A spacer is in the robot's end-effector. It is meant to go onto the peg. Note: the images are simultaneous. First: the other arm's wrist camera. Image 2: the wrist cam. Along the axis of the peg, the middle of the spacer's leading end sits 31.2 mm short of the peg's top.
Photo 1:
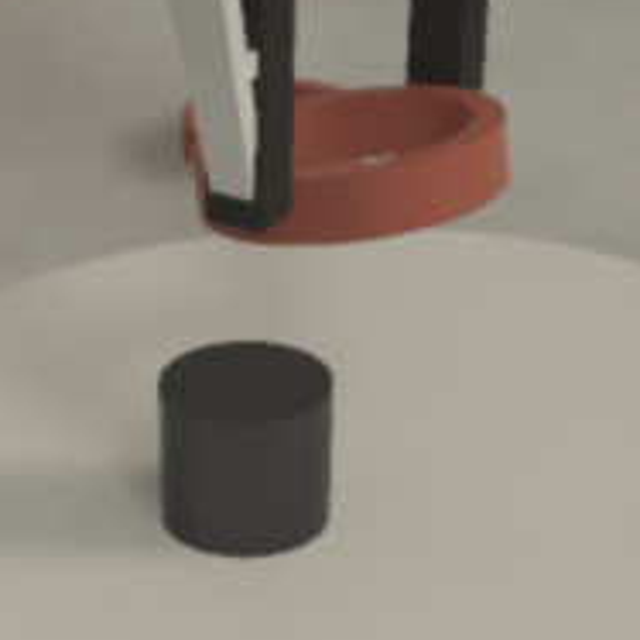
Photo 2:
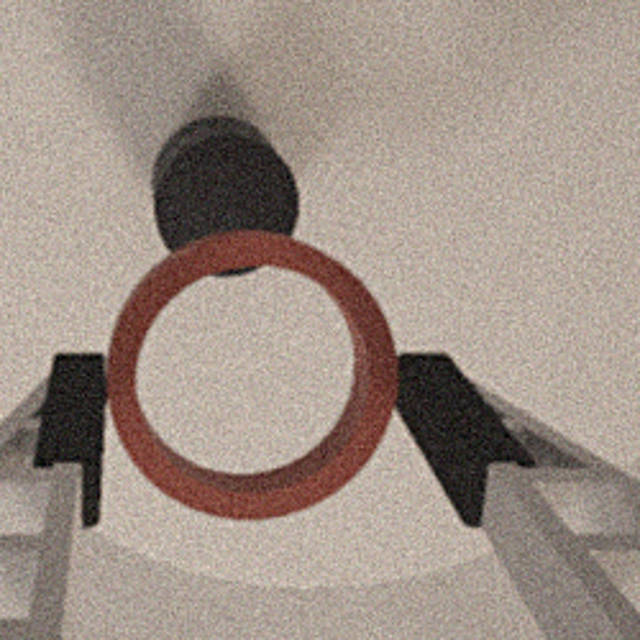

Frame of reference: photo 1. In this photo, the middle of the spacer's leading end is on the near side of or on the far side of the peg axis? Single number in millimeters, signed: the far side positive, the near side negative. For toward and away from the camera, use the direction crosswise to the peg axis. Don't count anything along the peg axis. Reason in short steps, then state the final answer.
Photo 1: leading end at [353, 195], peg at [246, 380]
Photo 2: leading end at [244, 367], peg at [226, 208]
Let g be the gap along the axis, d the offset away from photo 1's camera, and s the offset to the right in photo 1
s ≈ 14.0 mm
In photo 1 it looks 23.6 mm out along the axis: 0.89 g + 0.46 d - 0.01 s = 23.6
In photo 2 it looks -6.0 mm across the axis (right is positive): 0.99 d + 0.17 s = -6.0
Solving: g = 31.0 mm, d = -8.5 mm
Answer: -8.5
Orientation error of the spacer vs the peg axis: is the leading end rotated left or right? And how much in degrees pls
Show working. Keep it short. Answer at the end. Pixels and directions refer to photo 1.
Leading end at [353, 195]
10 mm back along its center line: [345, 118]
If it were straight, that would be at [355, 120]
The difference has a component of 10.0 px left
At about 7.86 px/mm, that's 10.0 / 7.86 = 1.3 mm
Its tail end leans asin(1.3 / 10) = 7° that way, so its leading end points right
Answer: Right, 7 degrees
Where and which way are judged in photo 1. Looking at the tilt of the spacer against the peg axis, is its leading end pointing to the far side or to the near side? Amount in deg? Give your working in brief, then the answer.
Leading end at [353, 195]
10 mm back along its center line: [345, 118]
If it were straight, that would be at [355, 120]
The difference has a component of 3.3 px to the far side
At about 2.96 px/mm, that's 3.3 / 2.96 = 1.1 mm
Its tail end leans asin(1.1 / 10) = 6° that way, so its leading end points to the near side
Answer: Near side, 6 degrees
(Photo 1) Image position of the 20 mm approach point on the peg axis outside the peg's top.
[246, 248]
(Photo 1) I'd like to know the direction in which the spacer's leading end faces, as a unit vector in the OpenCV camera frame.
[0.15, 0.86, 0.48]
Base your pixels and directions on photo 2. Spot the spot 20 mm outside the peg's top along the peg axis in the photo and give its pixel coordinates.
[239, 239]
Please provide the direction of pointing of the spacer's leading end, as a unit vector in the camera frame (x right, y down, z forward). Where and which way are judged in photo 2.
[-0.03, -0.17, 0.99]
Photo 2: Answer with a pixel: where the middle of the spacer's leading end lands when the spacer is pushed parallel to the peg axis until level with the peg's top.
[225, 298]
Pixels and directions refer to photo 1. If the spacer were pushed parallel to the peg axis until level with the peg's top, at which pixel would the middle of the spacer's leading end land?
[345, 409]
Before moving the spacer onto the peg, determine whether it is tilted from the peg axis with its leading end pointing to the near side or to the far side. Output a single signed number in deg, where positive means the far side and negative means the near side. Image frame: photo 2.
9
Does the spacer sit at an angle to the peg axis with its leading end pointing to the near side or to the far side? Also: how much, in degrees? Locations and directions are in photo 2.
Far side, 9 degrees
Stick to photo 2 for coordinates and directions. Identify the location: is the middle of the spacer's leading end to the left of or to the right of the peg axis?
Left
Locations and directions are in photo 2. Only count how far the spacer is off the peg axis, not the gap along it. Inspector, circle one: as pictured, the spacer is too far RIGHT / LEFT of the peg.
Left
